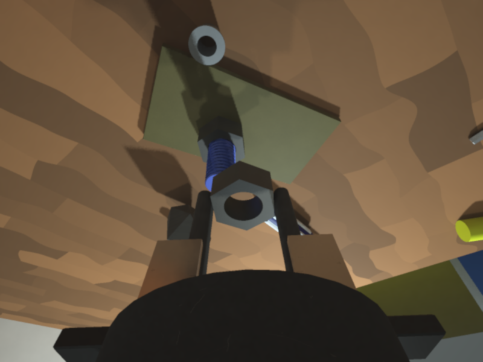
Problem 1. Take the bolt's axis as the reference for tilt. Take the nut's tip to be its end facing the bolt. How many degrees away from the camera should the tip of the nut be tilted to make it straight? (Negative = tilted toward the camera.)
-8°

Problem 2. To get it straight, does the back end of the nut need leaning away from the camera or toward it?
Away from the camera

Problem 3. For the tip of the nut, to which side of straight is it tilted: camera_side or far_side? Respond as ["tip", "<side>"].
["tip", "far_side"]

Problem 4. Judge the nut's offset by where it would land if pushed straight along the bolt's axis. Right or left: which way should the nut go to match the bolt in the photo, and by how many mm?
Left, 14 mm

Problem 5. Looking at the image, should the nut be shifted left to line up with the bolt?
Yes

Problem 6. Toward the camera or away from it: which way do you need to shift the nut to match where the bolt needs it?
Away

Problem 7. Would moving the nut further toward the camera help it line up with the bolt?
No

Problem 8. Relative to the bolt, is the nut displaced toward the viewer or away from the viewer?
Toward the viewer
